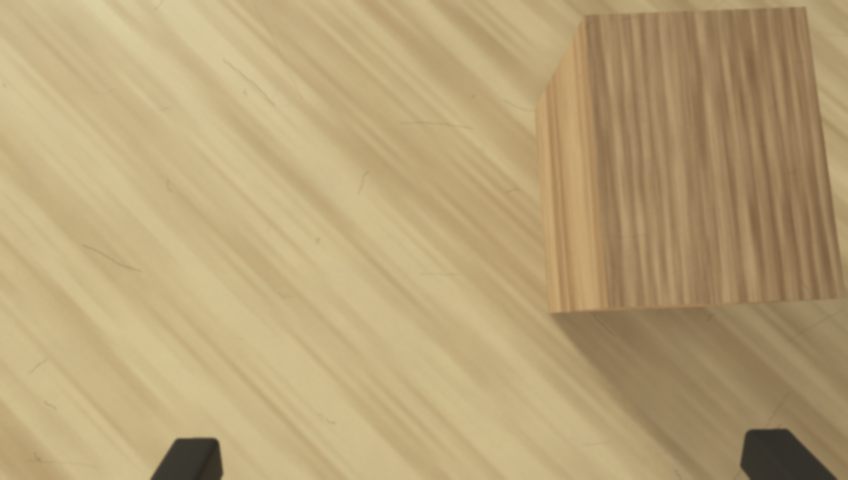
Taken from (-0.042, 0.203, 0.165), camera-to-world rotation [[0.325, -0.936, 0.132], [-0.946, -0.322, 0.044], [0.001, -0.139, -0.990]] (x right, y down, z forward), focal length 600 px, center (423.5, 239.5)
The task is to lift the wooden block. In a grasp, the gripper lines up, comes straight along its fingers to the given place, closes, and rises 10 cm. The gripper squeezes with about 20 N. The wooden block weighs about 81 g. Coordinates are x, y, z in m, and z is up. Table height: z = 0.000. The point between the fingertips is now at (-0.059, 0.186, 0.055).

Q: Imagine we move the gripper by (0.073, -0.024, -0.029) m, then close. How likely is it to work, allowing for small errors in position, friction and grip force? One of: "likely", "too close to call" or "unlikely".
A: likely

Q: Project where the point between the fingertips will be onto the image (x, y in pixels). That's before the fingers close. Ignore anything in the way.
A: (662, 159)
